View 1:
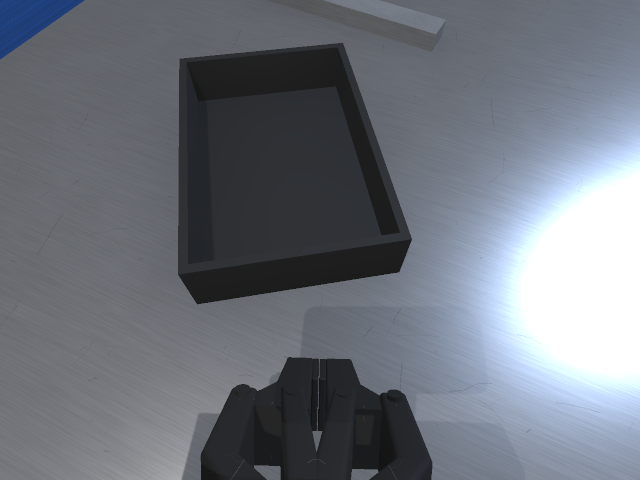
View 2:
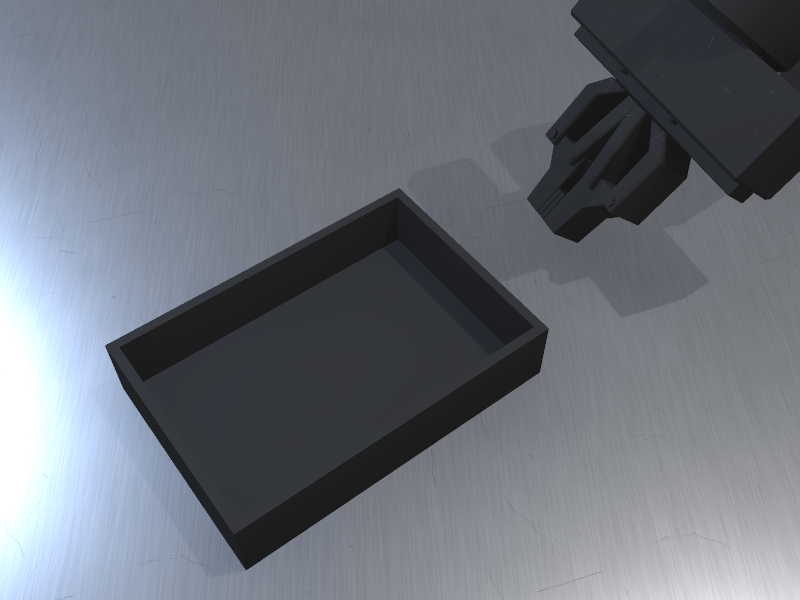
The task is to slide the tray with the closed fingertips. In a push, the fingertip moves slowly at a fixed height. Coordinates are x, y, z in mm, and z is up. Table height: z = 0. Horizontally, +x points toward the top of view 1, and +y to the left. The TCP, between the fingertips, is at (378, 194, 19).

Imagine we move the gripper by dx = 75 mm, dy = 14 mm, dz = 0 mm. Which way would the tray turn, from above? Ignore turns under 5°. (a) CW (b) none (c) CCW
b

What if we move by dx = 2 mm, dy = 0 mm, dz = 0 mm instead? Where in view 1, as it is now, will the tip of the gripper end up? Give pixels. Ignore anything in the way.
(318, 377)

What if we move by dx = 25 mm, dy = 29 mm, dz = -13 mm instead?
(250, 329)

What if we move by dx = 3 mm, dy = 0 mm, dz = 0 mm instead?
(318, 374)

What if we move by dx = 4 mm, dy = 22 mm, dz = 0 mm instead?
(259, 371)
